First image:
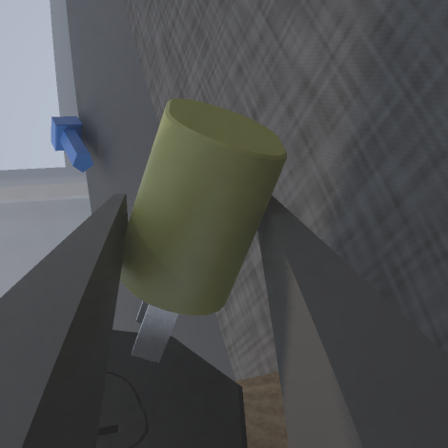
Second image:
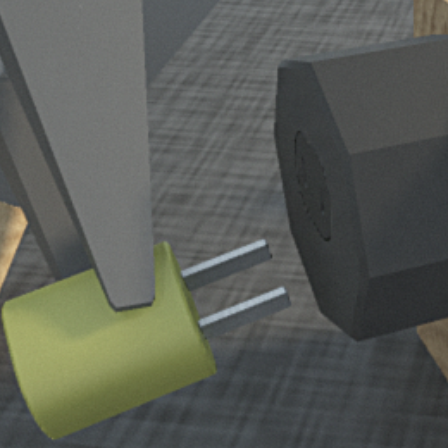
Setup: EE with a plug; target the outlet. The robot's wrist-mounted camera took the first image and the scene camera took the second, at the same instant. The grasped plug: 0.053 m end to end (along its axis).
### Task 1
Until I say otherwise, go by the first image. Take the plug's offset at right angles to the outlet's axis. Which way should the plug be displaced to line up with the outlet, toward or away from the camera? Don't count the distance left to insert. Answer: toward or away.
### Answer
toward
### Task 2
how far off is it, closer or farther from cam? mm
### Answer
farther, 12.4 mm
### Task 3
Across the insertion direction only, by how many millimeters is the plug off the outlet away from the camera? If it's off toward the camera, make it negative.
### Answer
+12.4 mm
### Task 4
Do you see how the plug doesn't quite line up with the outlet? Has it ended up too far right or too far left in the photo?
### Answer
It's ended up too far right.
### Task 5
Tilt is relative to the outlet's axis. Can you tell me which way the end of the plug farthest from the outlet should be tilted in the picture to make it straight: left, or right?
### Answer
Left
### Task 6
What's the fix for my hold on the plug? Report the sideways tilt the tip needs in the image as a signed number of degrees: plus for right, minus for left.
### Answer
12.9°
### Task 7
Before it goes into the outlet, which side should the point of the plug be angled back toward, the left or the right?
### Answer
It should be angled back toward the right.
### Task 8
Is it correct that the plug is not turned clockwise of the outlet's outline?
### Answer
No
